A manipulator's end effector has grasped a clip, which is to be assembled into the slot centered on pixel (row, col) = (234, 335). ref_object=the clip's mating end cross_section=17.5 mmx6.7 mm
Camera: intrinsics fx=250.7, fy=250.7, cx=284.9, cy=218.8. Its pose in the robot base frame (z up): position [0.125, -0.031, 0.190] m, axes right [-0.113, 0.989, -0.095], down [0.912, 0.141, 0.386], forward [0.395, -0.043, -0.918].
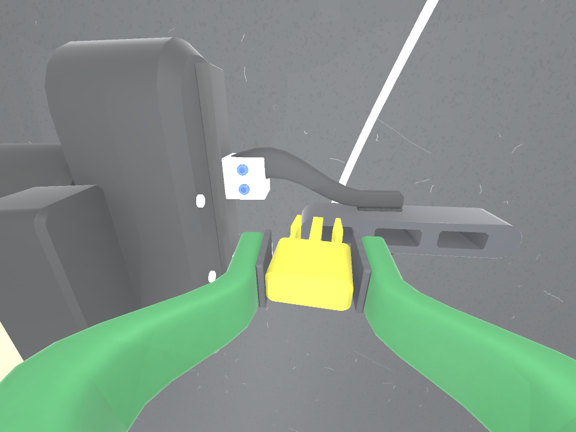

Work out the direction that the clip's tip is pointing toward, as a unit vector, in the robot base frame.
[-0.09, 0.09, -0.99]
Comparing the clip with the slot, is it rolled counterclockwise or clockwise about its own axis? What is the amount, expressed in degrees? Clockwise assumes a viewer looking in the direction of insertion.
0°
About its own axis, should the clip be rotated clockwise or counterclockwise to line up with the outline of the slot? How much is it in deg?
0°
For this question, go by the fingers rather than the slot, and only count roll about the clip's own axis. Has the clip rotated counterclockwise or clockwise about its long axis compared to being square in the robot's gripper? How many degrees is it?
0°
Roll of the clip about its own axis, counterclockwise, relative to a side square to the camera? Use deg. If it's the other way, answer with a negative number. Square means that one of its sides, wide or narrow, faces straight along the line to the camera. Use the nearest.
5
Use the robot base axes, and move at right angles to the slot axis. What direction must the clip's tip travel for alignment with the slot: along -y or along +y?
+y
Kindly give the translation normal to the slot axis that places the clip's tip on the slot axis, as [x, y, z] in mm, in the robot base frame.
[7.4, 8.6, 0.0]
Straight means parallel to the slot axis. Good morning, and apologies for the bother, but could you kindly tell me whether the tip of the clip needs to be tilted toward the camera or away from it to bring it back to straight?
Away
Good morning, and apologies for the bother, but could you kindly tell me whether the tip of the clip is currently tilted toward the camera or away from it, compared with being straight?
Toward
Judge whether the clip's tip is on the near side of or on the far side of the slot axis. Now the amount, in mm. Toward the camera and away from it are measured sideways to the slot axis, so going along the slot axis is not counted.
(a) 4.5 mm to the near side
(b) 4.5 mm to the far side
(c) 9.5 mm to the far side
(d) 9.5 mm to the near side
d
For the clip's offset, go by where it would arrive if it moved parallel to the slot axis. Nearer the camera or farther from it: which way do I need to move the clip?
Farther from it.
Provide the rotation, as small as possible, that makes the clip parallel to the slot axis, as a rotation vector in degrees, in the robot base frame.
[-5, -5, 0]
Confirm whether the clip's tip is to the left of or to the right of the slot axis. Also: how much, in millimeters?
left, 6.0 mm
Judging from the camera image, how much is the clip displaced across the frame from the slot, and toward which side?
6.0 mm toward the left
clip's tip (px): (317,224)
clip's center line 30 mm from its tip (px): (309,278)
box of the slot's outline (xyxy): [312, 225, 358, 243]
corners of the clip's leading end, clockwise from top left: (296,214), (340,218), (338,234), (296,230)
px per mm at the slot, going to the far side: 2.2
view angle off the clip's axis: 28°
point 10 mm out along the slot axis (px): (337,246)
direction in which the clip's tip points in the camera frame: [0.19, -0.45, 0.87]
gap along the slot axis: 9.2 mm
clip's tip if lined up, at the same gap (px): (337,245)
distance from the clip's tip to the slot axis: 11.3 mm
